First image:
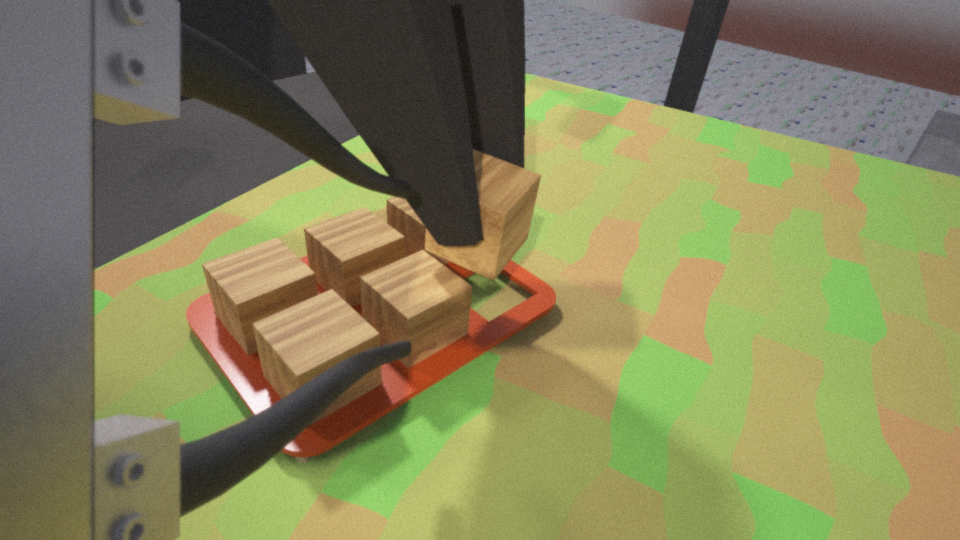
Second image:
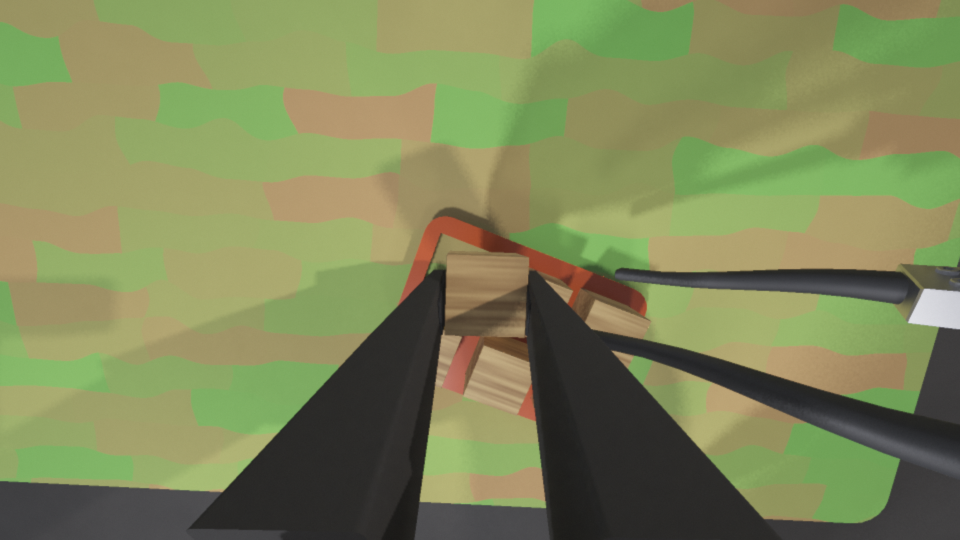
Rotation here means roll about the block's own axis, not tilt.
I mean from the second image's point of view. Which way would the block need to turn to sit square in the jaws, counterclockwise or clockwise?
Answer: counterclockwise
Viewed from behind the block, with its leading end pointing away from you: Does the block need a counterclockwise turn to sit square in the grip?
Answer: yes
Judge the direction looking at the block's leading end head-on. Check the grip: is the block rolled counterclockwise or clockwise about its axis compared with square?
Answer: counterclockwise
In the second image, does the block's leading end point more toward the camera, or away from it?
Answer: away
